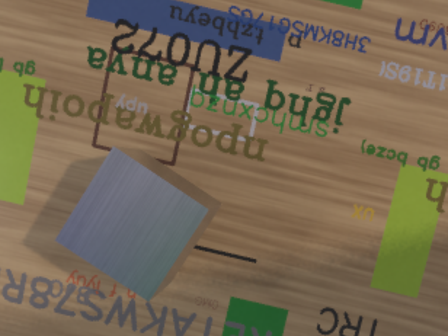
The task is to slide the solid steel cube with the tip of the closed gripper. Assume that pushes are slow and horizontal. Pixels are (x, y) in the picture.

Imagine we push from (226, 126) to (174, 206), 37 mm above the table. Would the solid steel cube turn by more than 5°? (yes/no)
yes
